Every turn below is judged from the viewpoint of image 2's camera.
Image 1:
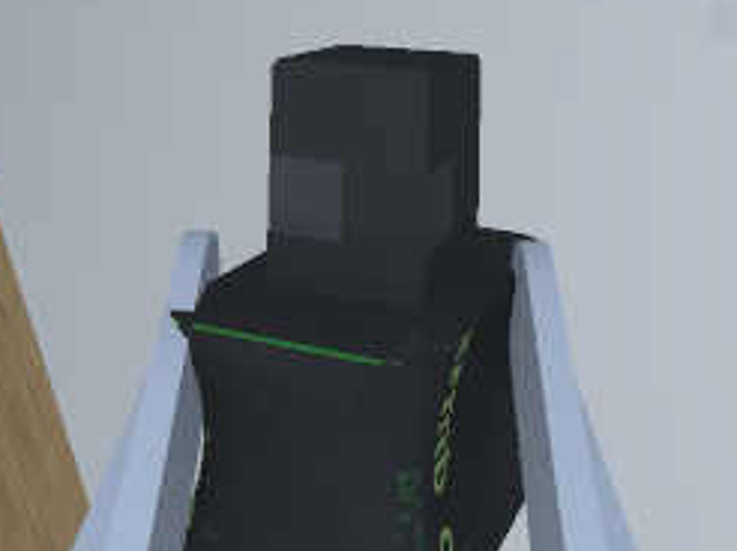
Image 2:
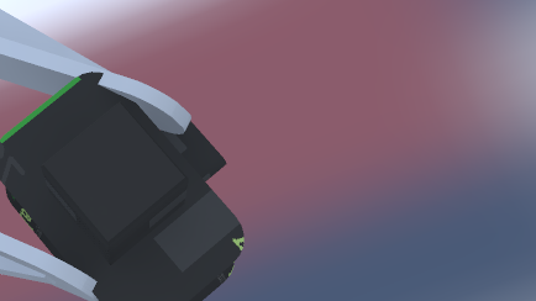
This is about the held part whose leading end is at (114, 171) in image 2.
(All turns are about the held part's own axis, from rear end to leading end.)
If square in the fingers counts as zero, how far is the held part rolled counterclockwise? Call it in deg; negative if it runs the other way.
-23
